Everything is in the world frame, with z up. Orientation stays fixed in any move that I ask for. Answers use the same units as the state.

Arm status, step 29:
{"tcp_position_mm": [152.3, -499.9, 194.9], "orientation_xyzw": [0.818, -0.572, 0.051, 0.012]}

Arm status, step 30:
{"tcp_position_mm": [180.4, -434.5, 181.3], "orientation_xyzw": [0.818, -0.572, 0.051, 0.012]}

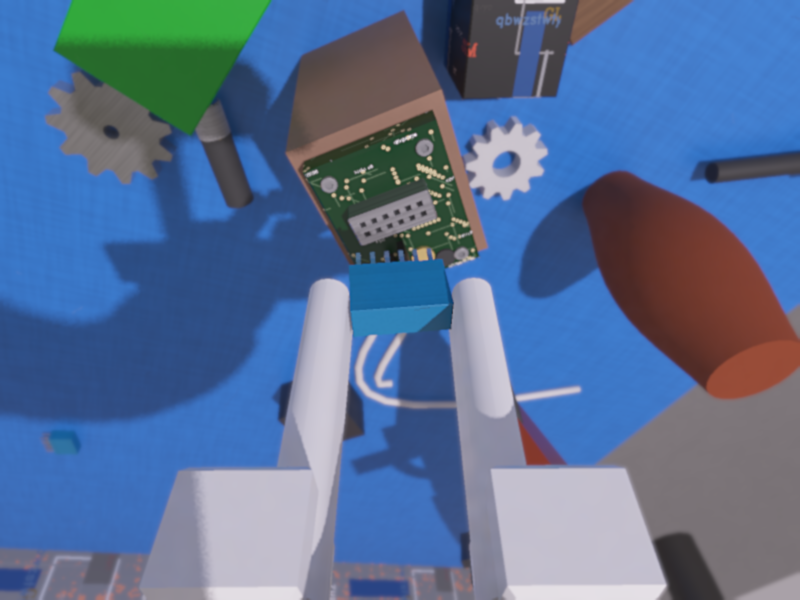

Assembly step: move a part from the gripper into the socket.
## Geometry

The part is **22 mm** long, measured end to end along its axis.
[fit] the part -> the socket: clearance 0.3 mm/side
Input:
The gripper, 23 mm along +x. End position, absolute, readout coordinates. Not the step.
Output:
[203.4, -434.5, 181.3]
